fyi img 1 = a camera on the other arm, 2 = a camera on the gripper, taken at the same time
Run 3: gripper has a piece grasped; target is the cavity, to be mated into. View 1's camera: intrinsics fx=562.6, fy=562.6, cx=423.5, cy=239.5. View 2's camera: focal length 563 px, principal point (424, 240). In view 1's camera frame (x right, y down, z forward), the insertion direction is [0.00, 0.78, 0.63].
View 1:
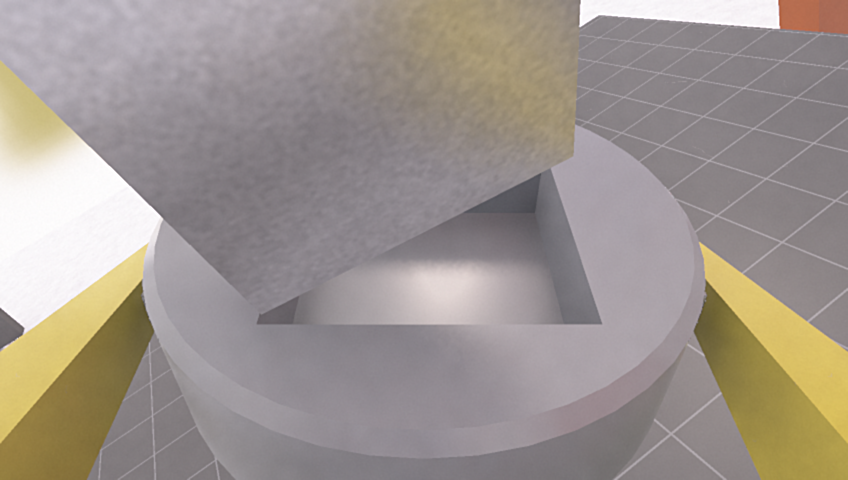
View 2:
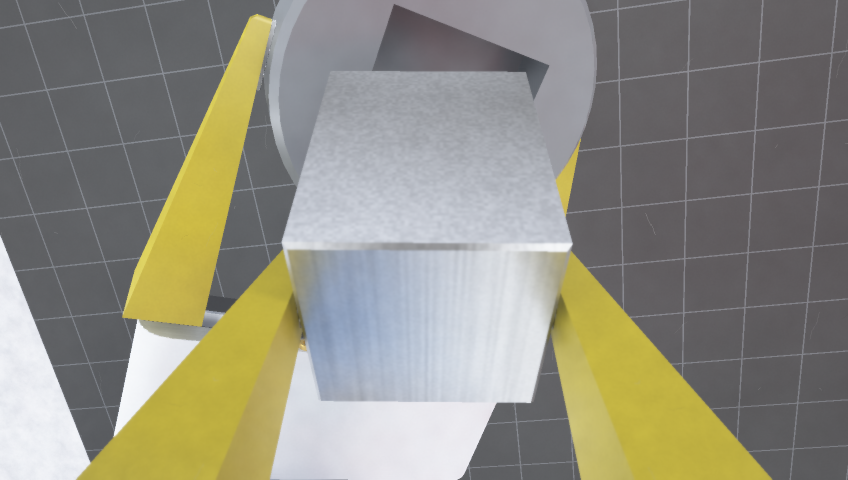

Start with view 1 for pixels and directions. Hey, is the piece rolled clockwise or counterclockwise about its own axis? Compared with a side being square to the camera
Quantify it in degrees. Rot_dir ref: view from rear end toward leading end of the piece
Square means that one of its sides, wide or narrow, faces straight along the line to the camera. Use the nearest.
6° counterclockwise

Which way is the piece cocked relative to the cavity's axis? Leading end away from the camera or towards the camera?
Away

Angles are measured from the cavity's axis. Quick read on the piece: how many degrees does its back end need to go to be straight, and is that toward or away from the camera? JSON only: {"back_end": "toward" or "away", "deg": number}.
{"back_end": "away", "deg": 18}

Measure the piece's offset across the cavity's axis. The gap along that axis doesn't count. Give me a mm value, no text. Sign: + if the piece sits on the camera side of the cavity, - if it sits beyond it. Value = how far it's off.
3.9

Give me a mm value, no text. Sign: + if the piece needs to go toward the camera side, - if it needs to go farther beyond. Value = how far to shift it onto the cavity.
-3.9

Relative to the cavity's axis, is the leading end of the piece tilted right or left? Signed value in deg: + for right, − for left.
12

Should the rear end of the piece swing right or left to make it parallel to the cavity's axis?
Right

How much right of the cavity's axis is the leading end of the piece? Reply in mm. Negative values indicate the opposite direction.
-10.4

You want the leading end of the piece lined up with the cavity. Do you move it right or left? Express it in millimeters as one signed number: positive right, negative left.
10.4

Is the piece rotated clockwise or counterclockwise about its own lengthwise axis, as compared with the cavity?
Counterclockwise
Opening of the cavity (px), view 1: (428, 220)
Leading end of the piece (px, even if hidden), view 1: (360, 130)
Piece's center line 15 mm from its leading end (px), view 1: (327, 49)
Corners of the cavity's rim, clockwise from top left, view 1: (310, 150), (544, 150), (602, 324), (256, 324)
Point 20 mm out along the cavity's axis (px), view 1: (428, 117)
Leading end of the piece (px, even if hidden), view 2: (427, 151)
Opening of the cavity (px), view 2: (443, 122)
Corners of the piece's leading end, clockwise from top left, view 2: (334, 72), (521, 73), (503, 216), (351, 215)
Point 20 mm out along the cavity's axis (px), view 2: (468, 145)
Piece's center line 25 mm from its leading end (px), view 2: (427, 214)
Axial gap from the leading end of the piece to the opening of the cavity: 20.1 mm
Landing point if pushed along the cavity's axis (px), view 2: (406, 127)
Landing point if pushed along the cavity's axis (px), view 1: (369, 236)

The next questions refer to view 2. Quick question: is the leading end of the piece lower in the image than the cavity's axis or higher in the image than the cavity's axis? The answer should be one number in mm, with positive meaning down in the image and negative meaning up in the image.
0.4

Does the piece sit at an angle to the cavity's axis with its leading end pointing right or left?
Right

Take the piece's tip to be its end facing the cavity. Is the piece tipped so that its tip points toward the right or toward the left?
Its tip points toward the right.

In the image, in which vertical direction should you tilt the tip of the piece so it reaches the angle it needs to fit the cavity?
Down

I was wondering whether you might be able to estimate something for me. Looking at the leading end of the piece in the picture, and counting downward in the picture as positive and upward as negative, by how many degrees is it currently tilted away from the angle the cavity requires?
-13°
